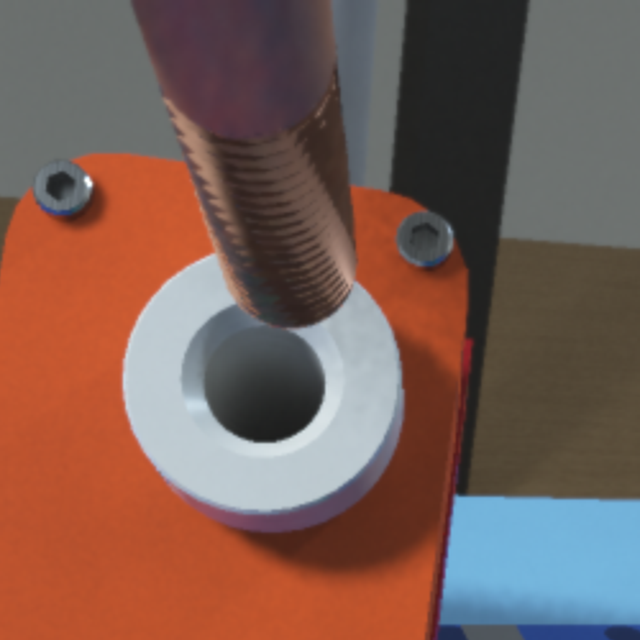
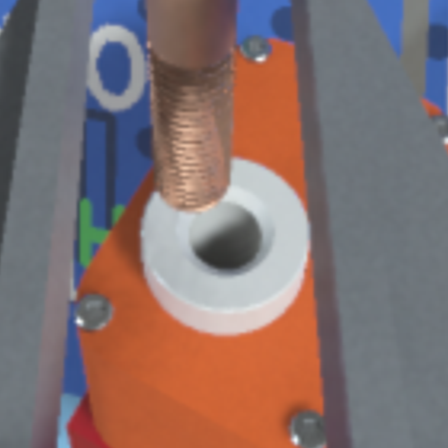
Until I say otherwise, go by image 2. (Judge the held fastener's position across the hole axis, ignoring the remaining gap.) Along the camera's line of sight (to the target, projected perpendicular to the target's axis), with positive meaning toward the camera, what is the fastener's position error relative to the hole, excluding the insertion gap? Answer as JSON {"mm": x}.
{"mm": 2}
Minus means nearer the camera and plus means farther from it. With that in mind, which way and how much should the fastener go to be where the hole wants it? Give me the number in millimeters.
+2 mm
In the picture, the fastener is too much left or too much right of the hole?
Too much left
